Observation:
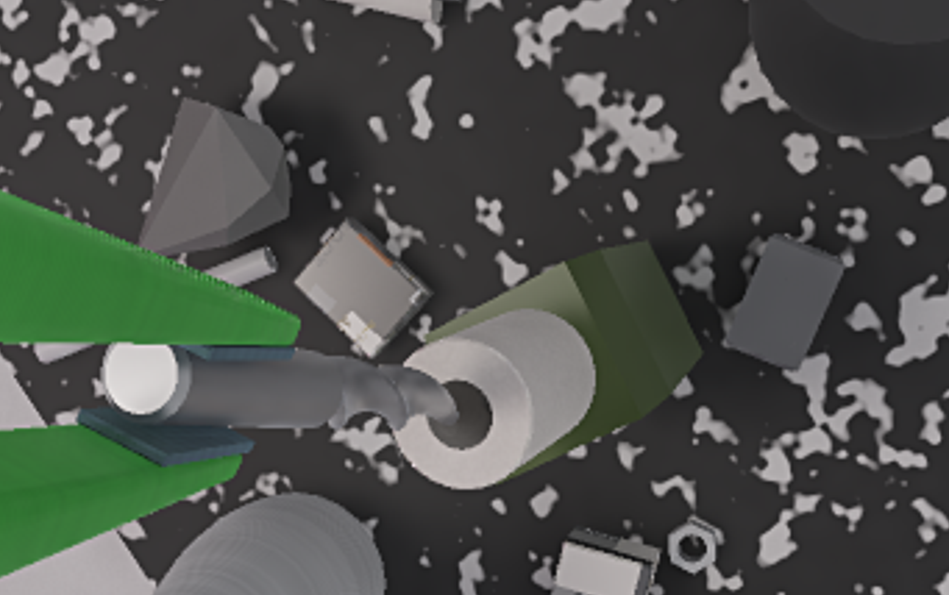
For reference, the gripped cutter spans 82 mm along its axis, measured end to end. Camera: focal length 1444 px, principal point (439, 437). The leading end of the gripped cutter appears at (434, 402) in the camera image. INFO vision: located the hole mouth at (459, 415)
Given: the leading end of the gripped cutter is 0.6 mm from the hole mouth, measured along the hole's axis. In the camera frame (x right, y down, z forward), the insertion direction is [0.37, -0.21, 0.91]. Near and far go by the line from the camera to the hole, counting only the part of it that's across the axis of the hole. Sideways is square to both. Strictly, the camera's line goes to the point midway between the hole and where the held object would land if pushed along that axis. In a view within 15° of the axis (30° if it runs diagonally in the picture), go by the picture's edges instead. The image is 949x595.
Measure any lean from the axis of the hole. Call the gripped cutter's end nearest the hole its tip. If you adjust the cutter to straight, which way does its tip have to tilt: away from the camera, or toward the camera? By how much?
Toward the camera, 10 degrees
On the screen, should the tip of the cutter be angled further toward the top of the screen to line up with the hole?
Yes
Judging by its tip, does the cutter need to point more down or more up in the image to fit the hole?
up
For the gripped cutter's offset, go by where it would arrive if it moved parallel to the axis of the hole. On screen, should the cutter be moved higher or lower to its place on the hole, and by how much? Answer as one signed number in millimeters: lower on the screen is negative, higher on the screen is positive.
-3.2 mm
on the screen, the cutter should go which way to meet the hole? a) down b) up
a
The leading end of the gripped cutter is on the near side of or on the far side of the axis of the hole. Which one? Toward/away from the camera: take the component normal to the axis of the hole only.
Far side
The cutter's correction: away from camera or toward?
Toward the camera.
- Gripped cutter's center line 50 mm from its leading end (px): (292, 388)
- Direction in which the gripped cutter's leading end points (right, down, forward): [0.30, 0.01, 0.96]
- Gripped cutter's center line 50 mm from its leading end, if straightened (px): (260, 489)
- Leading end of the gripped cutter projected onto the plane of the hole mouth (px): (436, 401)
